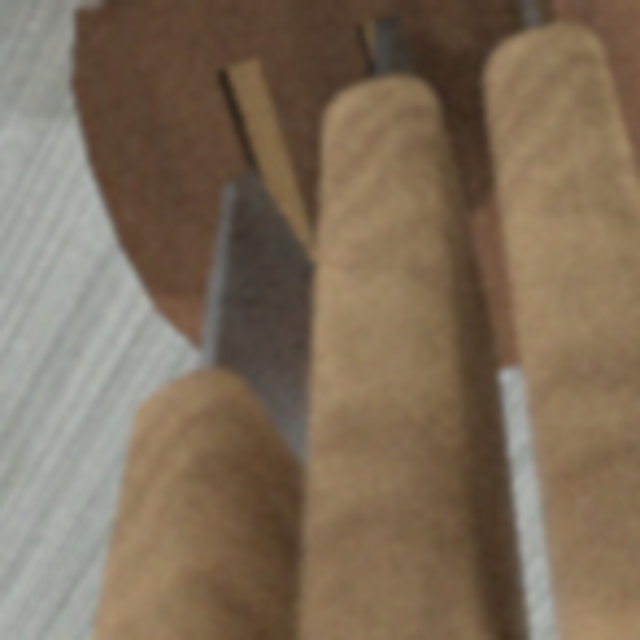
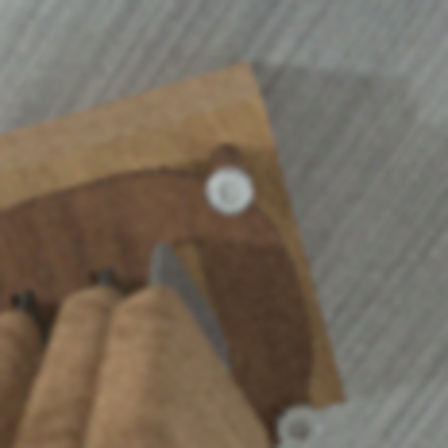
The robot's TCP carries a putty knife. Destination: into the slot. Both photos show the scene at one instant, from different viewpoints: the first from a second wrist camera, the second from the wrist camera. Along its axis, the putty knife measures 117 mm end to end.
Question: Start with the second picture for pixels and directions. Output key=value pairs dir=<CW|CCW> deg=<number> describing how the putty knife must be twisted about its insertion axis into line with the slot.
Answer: dir=CW deg=15
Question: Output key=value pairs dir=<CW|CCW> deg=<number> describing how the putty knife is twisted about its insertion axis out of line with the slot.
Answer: dir=CCW deg=15
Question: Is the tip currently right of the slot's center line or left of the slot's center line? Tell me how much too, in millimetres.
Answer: Left, 1.3 mm
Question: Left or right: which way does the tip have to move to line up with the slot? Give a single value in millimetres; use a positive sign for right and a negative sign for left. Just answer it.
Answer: 1.3
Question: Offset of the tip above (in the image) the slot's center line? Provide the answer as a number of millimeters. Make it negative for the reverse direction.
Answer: 3.8
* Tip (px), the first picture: (291, 234)
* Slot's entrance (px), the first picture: (274, 185)
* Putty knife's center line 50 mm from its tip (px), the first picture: (268, 559)
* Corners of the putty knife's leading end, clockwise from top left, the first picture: (247, 170), (253, 166), (334, 295), (328, 298)
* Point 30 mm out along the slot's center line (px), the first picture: (258, 353)
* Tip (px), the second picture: (191, 283)
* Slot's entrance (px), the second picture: (201, 310)
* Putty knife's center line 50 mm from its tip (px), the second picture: (189, 393)
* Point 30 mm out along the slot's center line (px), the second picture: (201, 373)
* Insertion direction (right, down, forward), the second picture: [0.00, -0.23, 0.97]
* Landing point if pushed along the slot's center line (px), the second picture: (191, 283)
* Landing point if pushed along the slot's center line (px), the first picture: (291, 233)
